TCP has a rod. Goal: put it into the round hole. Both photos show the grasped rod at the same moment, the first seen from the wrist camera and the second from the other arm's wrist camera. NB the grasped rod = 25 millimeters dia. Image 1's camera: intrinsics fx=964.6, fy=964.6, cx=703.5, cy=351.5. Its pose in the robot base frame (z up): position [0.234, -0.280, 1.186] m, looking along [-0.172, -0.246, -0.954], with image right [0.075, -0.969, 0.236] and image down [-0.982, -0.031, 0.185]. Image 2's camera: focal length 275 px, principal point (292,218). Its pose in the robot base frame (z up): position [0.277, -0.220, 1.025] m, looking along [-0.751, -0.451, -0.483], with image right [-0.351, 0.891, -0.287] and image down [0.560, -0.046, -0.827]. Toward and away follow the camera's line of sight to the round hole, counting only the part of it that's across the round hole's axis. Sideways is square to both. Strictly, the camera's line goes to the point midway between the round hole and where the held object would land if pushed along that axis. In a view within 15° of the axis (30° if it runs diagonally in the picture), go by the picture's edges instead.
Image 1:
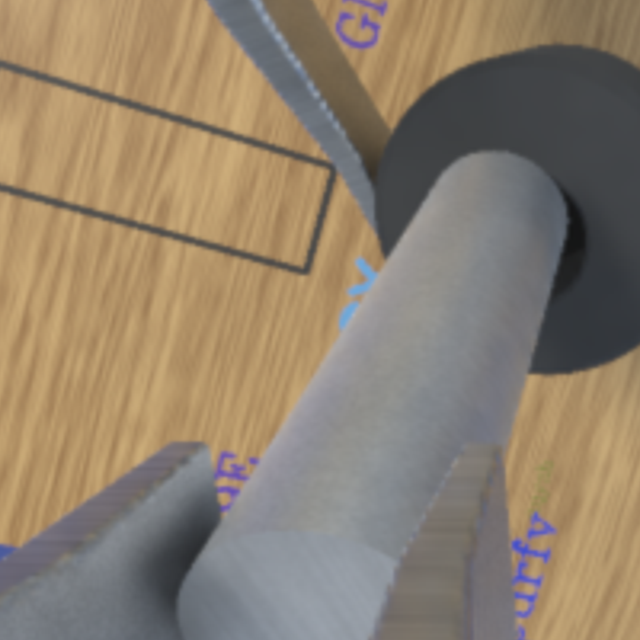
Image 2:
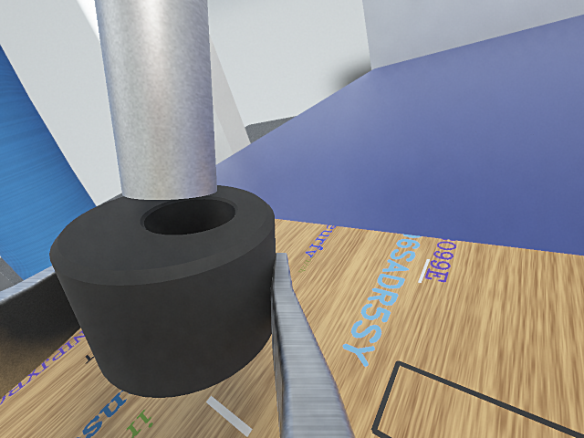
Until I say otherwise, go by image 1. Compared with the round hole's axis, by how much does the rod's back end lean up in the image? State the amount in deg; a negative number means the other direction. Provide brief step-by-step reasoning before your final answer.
Leading end at (499,216)
50 mm back along its center line: (438,355)
If it were straight, that would be at (419,295)
The difference has a component of 61.9 px down in the image
At about 6.95 px/mm, that's 61.9 / 6.95 = 8.9 mm
Its back end leans asin(8.9 / 50) = 10° that way, so its leading end points up in the image
Final answer: -10
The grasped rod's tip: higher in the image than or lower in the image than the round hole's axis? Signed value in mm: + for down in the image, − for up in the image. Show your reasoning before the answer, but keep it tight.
Leading end at (499,216), round hole at (513,240)
Gap along the axis ≈ 9.7 mm
Pushed straight in, it lands at (510,206)
Its miss has a component of 34.0 px up in the image
Scale that way ≈ 5.08 px/mm
Offset = 34.0 / 5.08 = 6.7 mm
Final answer: -6.7
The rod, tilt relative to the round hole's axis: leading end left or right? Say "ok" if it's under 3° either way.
ok
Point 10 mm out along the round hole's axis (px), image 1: (503,252)
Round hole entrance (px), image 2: (191,212)
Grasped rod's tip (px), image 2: (172,191)
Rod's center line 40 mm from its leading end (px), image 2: (157,32)
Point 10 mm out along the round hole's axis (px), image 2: (186,183)
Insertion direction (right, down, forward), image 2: [0.00, 0.90, 0.44]
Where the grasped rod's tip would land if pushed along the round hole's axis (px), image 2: (178,221)
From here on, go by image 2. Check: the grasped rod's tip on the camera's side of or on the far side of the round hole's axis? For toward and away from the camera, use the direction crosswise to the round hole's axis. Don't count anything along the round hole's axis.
Camera's side
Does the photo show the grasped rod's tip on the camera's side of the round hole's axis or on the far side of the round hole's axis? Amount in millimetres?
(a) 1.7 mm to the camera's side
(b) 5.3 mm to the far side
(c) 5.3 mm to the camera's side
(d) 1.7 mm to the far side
c
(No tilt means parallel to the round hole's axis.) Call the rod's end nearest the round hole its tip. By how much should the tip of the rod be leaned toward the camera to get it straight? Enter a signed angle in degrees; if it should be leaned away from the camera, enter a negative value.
-9°
